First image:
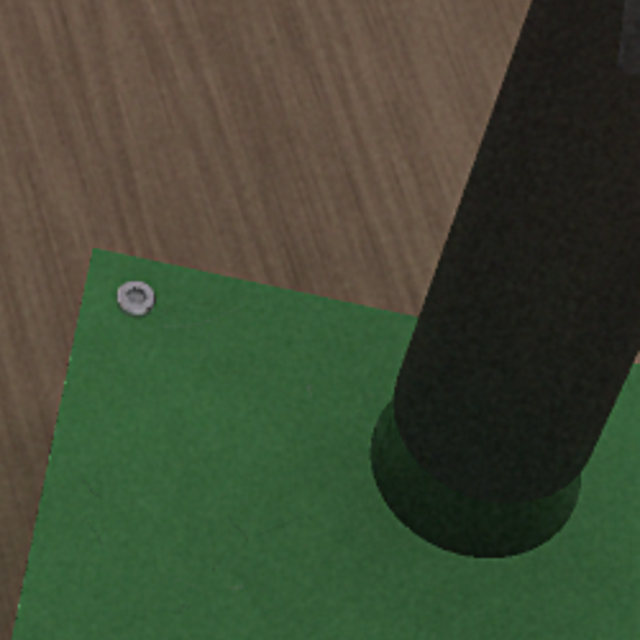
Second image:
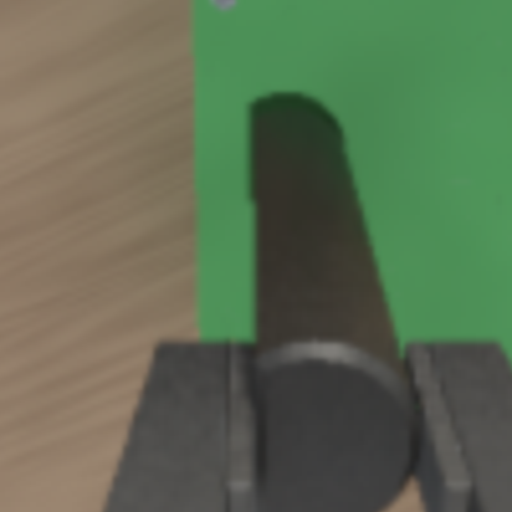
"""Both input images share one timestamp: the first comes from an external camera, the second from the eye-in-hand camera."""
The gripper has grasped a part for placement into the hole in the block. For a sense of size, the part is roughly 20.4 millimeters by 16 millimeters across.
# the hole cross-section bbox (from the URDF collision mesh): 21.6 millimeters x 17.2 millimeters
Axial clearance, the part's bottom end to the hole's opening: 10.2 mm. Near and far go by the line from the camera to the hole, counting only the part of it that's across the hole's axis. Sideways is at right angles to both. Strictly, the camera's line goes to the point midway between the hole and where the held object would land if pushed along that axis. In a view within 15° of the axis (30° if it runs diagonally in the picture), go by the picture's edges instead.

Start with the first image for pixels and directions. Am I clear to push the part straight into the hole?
Yes. It's lined up and straight, so slide it straight in.
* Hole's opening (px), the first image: (475, 463)
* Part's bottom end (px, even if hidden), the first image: (492, 418)
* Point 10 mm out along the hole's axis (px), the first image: (494, 417)
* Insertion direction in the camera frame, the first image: [-0.01, 0.57, 0.82]
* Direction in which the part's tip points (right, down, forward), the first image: [-0.01, 0.57, 0.82]
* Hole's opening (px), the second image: (285, 153)
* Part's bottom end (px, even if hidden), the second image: (288, 167)
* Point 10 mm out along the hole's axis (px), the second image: (286, 166)
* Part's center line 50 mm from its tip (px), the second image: (296, 256)
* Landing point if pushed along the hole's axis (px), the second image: (287, 153)
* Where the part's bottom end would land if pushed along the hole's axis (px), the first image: (473, 466)

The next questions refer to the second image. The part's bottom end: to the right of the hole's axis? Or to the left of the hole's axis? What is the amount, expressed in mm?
0 mm
